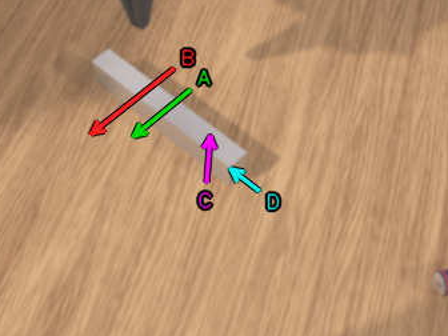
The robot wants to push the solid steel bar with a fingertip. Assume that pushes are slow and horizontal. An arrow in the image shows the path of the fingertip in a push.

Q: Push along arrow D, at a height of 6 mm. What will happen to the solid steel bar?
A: It slides along with almost no turn.
